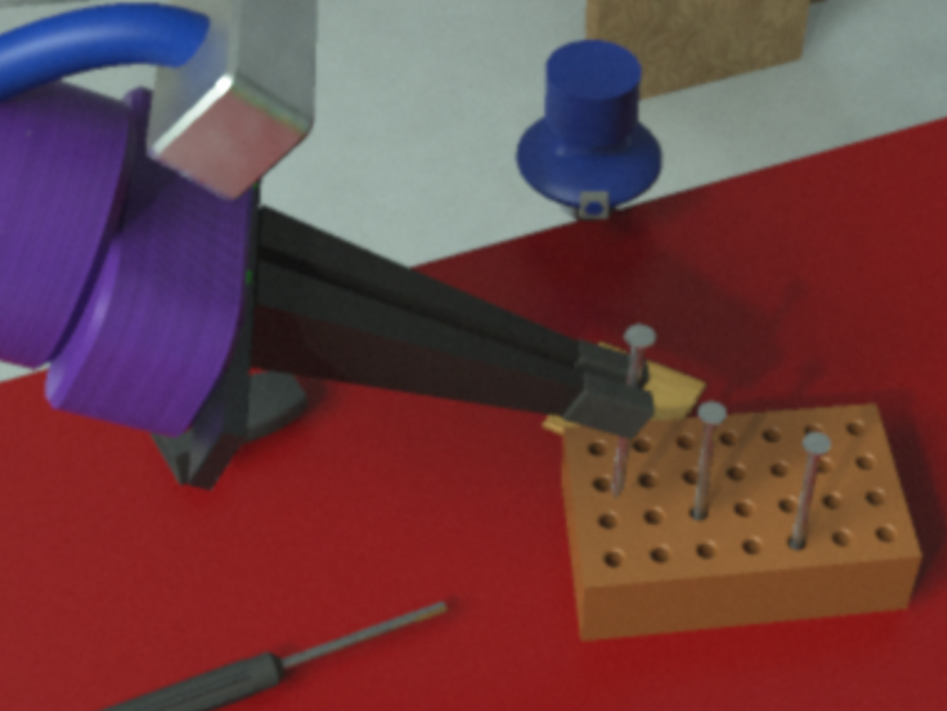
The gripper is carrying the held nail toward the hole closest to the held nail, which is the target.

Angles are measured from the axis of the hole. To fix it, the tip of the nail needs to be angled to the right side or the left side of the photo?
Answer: It needs to be angled to the right side.
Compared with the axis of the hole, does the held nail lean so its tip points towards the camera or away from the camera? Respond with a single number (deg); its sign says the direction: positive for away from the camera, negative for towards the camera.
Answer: -0.3
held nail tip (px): (615, 498)
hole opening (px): (608, 519)
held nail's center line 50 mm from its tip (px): (631, 393)
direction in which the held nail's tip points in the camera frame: [-0.15, 0.71, 0.68]
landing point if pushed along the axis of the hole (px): (614, 519)
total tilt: 2.8°
